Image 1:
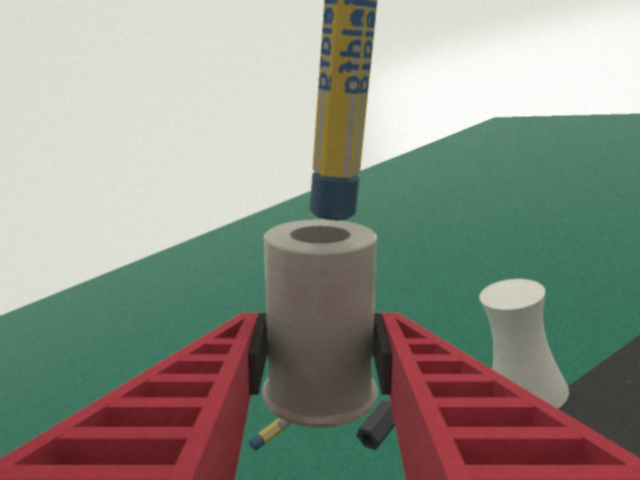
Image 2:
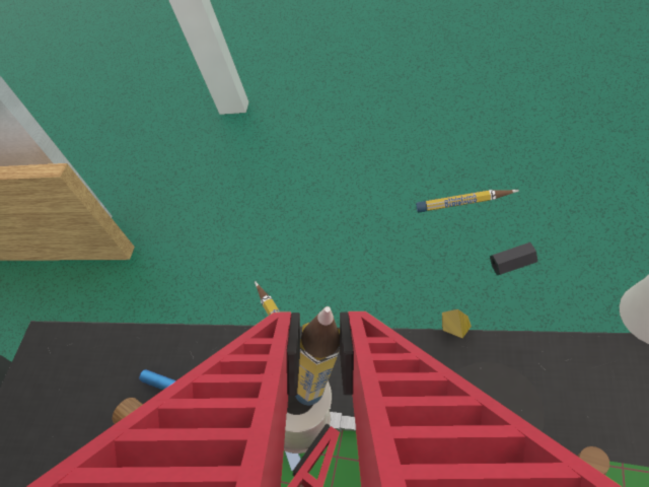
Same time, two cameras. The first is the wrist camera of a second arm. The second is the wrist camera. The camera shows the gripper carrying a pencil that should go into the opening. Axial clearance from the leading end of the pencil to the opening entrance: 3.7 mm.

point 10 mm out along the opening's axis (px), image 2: (296, 389)
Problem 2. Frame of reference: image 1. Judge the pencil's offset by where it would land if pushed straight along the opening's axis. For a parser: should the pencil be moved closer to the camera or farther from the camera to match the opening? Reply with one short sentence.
It should be moved closer to the camera.
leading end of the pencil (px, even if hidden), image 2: (308, 390)
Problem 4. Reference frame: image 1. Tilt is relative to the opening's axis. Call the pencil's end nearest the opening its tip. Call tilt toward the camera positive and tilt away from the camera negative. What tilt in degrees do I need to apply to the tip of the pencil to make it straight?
+3°
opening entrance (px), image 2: (297, 395)
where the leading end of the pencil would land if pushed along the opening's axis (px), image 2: (308, 392)
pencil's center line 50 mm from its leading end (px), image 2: (315, 362)
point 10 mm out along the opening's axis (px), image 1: (320, 191)
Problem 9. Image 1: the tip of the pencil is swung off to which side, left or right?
left
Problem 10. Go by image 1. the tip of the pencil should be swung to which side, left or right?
right
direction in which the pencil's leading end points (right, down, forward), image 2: [-0.06, 0.40, 0.92]
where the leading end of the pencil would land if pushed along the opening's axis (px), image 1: (332, 229)
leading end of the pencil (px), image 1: (332, 214)
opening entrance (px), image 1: (320, 234)
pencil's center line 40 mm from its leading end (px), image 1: (348, 29)
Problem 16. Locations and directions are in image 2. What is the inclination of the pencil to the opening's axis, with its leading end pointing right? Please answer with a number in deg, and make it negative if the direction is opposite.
-1
